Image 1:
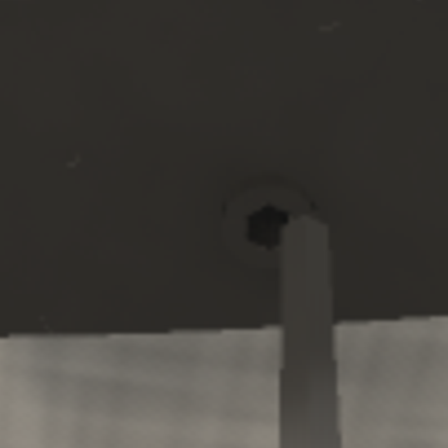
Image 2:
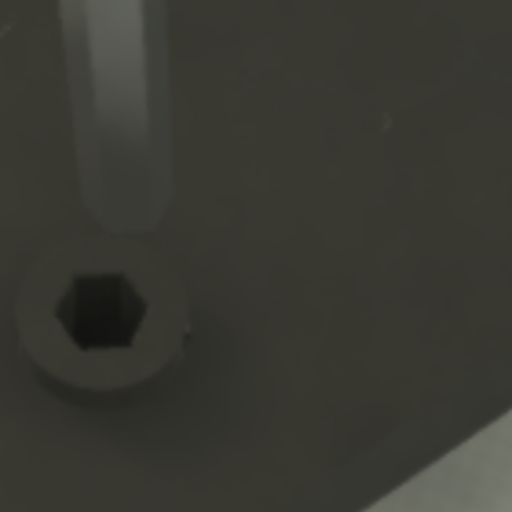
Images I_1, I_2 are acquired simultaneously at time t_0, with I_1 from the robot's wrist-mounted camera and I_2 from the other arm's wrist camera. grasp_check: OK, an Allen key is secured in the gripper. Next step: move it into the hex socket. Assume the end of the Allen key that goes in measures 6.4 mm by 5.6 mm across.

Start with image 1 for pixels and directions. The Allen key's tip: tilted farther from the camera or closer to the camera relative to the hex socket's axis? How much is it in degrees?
Farther, 1°

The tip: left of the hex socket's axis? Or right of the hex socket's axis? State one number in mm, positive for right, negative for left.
4.4

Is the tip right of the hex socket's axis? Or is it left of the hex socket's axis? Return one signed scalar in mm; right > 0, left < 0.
4.4

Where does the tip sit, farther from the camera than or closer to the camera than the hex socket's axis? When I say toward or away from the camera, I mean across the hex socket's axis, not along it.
Closer

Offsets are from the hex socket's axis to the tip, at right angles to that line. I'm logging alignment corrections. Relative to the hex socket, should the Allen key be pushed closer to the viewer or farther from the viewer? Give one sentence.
It should be pushed farther from the viewer.

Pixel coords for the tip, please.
(305, 235)

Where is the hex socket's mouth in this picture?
(269, 228)

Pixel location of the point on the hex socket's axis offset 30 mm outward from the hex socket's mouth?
(276, 365)

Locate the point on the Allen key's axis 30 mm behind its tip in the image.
(308, 379)

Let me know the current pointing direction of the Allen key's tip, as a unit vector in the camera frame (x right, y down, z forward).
[0.00, -0.32, 0.95]

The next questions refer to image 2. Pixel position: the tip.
(127, 200)

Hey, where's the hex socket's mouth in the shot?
(101, 310)

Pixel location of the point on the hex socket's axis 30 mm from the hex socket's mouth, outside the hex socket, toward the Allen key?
(100, 83)

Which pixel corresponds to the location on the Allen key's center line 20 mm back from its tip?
(115, 42)

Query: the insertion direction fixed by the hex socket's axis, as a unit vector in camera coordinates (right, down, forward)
[0.05, 0.52, 0.85]

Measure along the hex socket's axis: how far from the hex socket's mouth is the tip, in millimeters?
7.4 mm

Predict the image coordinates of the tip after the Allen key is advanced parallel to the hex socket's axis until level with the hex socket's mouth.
(127, 251)

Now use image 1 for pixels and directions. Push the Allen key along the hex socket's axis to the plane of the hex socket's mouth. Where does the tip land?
(302, 207)

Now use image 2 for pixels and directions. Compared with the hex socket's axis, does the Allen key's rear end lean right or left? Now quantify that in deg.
Left, 3°
